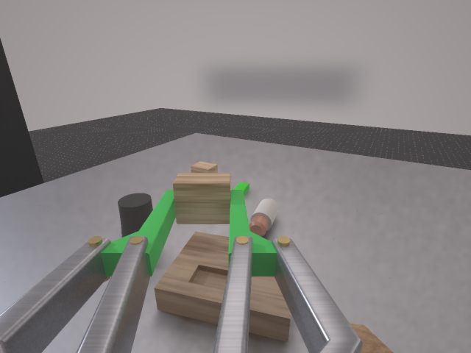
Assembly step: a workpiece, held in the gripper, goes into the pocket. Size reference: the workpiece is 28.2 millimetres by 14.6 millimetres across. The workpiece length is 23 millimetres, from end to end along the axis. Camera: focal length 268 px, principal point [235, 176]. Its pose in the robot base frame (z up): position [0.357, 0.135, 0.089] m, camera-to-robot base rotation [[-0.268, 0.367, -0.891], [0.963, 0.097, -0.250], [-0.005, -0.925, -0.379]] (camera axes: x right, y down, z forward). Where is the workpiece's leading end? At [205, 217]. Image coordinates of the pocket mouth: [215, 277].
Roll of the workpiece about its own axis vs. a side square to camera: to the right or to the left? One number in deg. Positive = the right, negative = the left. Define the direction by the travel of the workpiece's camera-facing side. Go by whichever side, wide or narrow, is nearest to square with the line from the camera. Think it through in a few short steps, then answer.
Across its bottom, its midline runs from [179, 217] to [230, 217]
Square to the camera, that would run from [178, 219] to [230, 215]
So it's rolled about 7° to the left
Answer: -7

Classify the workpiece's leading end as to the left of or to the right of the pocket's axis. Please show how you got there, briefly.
Bottom at [205, 217], pocket at [215, 277]
Gap along the axis ≈ 43.3 mm
Pushed straight in, it lands at [208, 278]
Its miss has a component of 7.4 px to the left
Scale that way ≈ 1.65 px/mm
Offset = 7.4 / 1.65 = 4.5 mm
Answer: Left

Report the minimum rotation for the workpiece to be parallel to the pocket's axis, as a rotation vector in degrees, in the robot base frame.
[0, 0, 0]

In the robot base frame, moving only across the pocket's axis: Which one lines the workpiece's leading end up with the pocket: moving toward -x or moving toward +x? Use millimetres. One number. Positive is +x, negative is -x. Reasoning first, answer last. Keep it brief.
Move to the right ≈ 4.5 mm, along [-0.38, 0.93, 0.00]
Move further from the camera ≈ 0.6 mm, along [-0.93, -0.38, 0.00]
x: 4.5 × -0.38 + 0.6 × -0.93 = -2.3 mm
Answer: -2.3

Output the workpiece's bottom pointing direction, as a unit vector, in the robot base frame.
[0.00, 0.00, -1.00]

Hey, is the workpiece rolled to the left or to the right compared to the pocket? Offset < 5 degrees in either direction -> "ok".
Right

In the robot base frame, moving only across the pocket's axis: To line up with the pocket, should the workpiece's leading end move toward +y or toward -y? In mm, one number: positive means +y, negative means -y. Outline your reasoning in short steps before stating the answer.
Move to the right ≈ 4.5 mm, along [-0.38, 0.93, 0.00]
Move further from the camera ≈ 0.6 mm, along [-0.93, -0.38, 0.00]
y: 4.5 × 0.93 + 0.6 × -0.38 = 4.0 mm
Answer: 4.0
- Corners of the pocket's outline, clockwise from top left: [198, 264], [242, 273], [235, 292], [188, 282]
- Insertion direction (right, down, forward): [0.01, 0.93, 0.38]
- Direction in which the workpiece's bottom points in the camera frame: [0.00, 0.93, 0.38]
